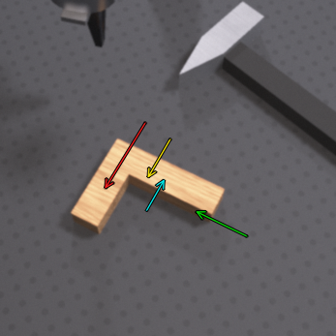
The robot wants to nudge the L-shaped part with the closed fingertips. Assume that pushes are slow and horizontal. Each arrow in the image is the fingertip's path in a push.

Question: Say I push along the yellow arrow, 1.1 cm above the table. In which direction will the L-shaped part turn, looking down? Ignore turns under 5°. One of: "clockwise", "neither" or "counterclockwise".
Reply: neither

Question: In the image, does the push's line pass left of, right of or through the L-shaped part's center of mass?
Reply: Through it

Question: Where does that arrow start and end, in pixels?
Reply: From [170, 139] to [148, 176]
